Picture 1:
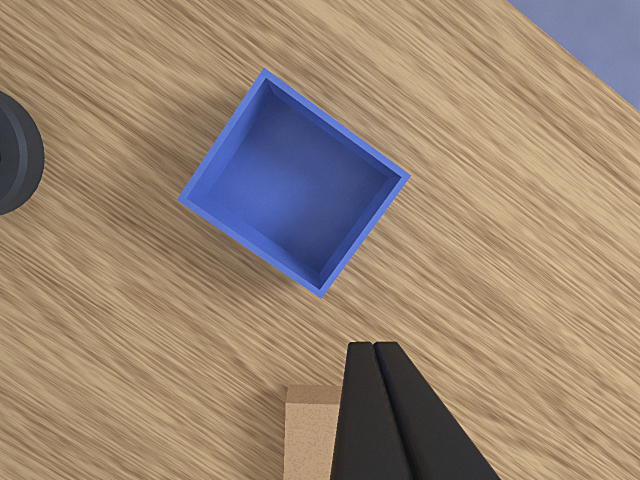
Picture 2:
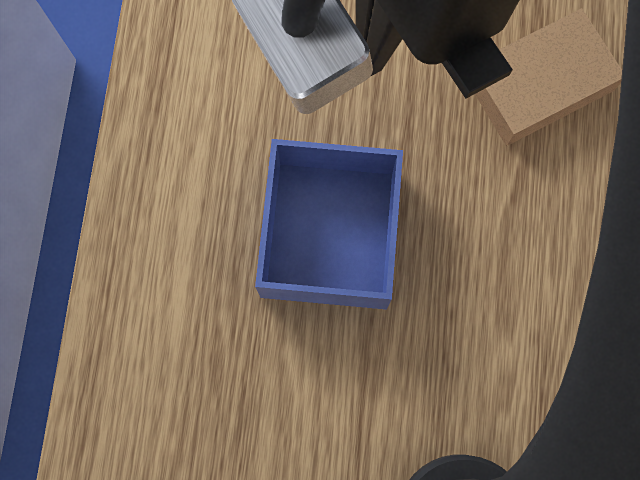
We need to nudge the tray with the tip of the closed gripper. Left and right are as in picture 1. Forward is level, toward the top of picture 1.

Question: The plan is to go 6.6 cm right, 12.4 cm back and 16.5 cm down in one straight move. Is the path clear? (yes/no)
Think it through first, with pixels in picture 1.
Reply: Path of the gripper's tip: [372, 359] to [433, 428]
Height above the table: 20.2 cm to 3.7 cm
Nothing is in the way.
Answer: yes
